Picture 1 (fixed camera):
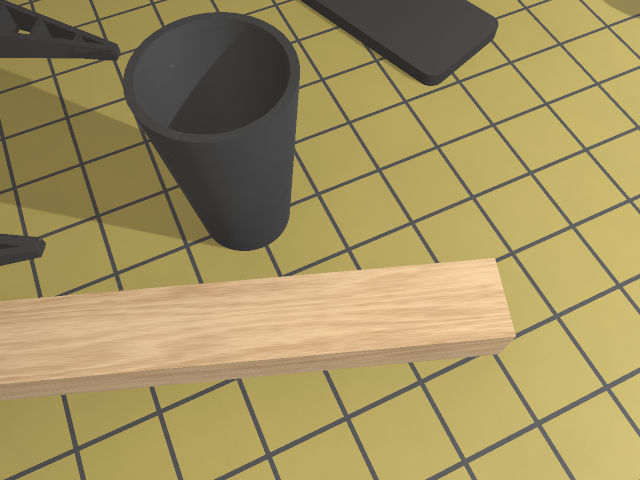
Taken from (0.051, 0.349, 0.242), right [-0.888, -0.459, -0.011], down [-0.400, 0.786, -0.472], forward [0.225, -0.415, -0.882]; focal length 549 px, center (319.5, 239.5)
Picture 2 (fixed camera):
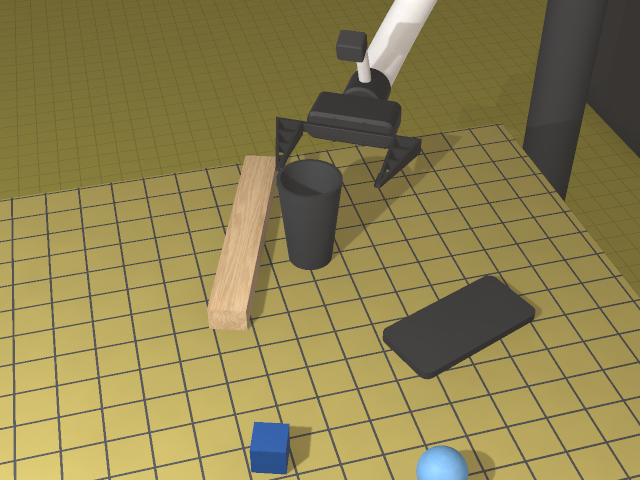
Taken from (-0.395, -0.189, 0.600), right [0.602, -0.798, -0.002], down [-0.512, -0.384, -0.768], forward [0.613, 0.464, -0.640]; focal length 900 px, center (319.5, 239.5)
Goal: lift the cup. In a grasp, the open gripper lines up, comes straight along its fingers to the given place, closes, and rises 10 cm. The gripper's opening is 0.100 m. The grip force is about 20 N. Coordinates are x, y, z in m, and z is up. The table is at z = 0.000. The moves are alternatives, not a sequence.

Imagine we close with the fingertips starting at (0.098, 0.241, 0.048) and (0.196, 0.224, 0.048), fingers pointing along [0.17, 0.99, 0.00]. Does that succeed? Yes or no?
Yes

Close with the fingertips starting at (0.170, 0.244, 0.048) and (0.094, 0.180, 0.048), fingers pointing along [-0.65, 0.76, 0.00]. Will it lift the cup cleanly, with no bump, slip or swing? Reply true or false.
false

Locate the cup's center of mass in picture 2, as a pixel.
(310, 219)

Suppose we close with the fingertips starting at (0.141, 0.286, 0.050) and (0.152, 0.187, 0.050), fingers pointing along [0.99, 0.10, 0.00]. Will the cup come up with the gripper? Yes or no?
Yes

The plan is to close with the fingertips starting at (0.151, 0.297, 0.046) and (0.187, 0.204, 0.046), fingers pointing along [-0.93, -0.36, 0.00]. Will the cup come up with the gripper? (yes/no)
no

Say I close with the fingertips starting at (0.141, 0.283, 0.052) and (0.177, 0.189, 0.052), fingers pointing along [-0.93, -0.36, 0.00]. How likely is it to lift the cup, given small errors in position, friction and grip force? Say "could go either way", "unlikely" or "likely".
likely
